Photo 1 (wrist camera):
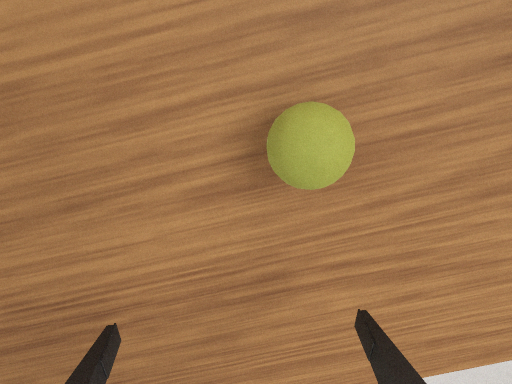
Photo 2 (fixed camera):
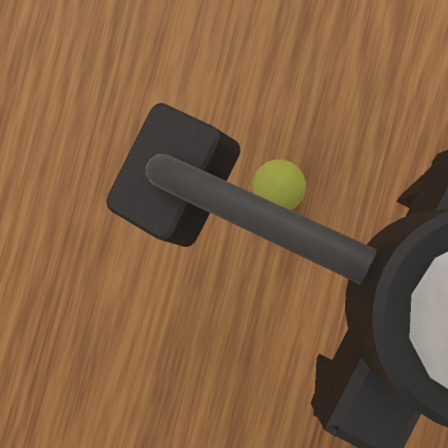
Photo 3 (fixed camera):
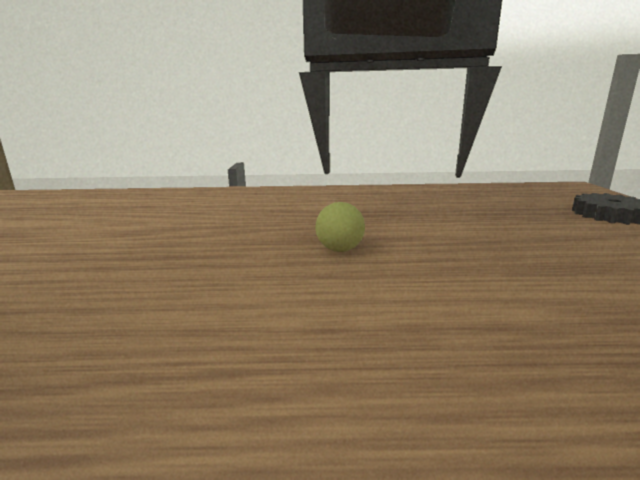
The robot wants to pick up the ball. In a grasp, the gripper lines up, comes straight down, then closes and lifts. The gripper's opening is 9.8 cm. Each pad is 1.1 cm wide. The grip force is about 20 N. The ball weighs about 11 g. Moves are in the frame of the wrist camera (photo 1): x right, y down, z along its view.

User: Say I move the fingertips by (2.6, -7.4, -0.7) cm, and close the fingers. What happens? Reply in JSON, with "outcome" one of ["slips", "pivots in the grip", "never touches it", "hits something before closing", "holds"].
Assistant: {"outcome": "holds"}
